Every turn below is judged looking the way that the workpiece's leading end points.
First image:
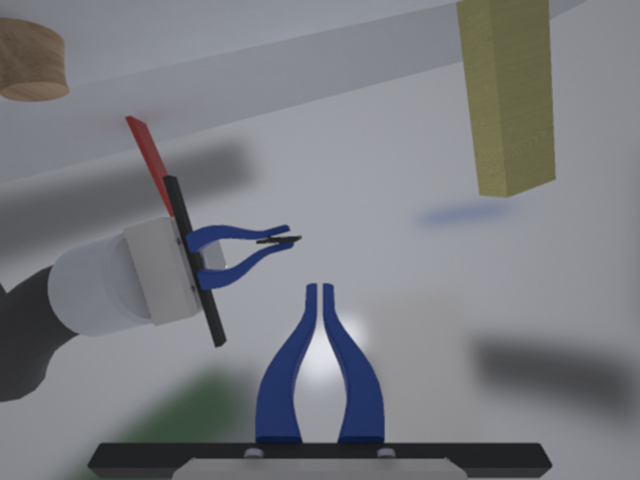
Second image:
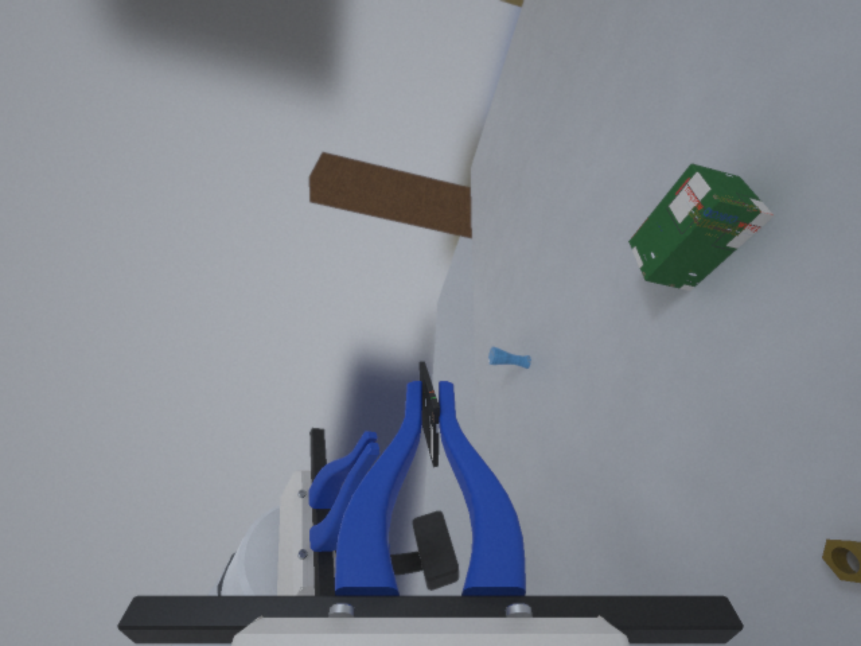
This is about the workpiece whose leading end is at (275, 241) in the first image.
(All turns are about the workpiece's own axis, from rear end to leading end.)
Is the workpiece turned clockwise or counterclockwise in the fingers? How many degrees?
13° counterclockwise
